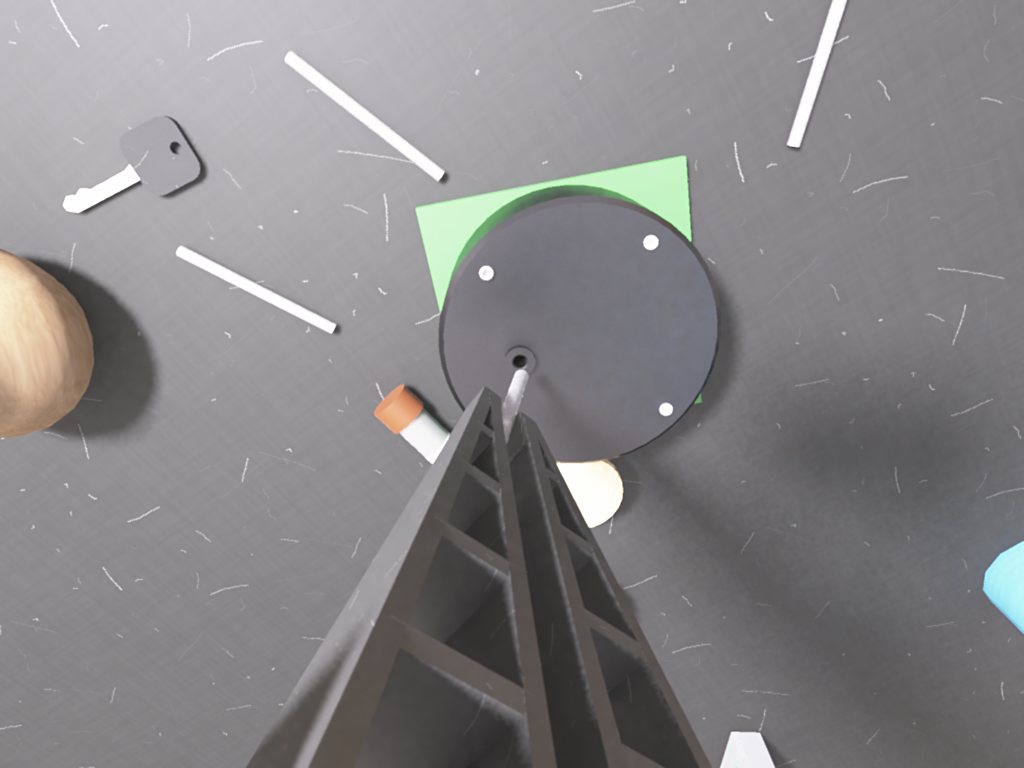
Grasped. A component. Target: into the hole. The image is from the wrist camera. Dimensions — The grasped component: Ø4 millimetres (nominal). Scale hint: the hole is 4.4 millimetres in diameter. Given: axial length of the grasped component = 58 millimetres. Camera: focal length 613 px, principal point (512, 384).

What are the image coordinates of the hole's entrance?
(520, 362)
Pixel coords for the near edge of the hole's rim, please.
(519, 355)
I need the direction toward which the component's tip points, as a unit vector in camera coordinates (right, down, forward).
[0.14, -0.36, 0.92]
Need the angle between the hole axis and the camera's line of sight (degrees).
21.5°
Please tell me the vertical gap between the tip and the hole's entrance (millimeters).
12 mm
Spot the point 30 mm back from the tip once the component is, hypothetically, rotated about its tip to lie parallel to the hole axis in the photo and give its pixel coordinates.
(526, 421)
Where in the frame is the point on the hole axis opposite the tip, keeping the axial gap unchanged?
(521, 376)
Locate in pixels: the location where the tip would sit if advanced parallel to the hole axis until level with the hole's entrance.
(520, 361)
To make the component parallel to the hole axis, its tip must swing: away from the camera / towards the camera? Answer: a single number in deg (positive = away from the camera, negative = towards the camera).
-2.9
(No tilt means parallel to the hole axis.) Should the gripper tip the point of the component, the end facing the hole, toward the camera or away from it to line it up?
Toward the camera
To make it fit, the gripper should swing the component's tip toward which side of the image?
Left
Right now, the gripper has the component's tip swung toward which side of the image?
Right
